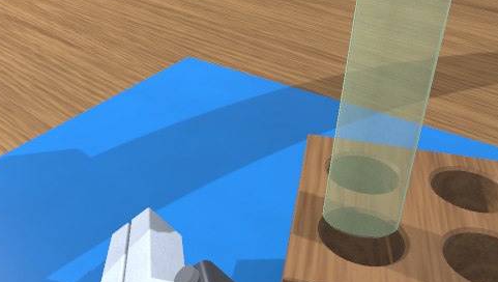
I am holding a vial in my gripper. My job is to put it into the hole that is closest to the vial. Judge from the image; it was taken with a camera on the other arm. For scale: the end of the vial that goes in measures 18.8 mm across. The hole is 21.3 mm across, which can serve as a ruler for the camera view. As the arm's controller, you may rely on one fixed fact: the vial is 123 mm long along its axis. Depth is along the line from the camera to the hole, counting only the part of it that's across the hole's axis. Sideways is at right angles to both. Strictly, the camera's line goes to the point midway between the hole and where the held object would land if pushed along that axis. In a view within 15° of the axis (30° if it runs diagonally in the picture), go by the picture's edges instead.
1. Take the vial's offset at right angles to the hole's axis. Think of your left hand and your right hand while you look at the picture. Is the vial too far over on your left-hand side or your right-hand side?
It's too far over on the left-hand side.
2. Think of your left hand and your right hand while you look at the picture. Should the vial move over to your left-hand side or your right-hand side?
It should move over to the right-hand side.
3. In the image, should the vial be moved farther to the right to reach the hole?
Yes
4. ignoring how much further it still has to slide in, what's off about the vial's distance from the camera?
it's too far
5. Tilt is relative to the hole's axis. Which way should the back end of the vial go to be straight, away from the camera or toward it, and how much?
Toward the camera, 12 degrees.
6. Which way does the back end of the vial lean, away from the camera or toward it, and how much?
Away from the camera, 12 degrees.
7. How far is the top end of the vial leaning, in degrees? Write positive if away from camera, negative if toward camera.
+12°
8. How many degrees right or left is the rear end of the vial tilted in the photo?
4° left.
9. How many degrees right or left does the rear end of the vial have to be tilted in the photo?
4° right.
